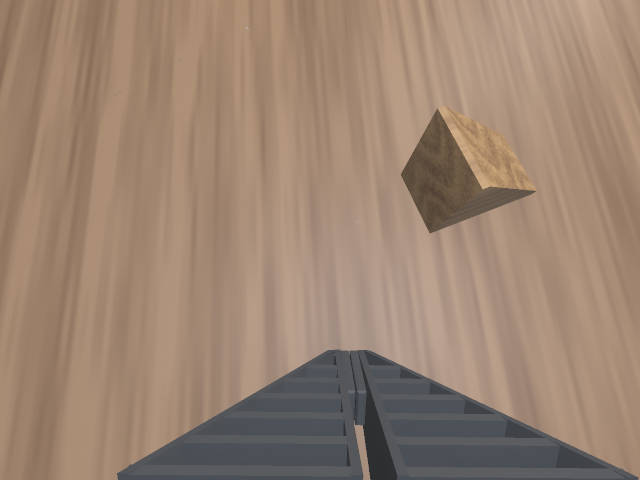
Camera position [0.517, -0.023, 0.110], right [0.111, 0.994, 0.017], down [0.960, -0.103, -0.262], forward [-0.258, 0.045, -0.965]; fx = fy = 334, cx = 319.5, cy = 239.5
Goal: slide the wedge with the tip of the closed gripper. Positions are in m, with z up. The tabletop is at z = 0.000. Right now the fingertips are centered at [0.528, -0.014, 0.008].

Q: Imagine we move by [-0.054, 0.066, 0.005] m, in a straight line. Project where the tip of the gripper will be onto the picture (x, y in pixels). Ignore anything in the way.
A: [526, 165]

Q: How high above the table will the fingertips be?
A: 0.013 m

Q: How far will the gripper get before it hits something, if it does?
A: About 0.054 m
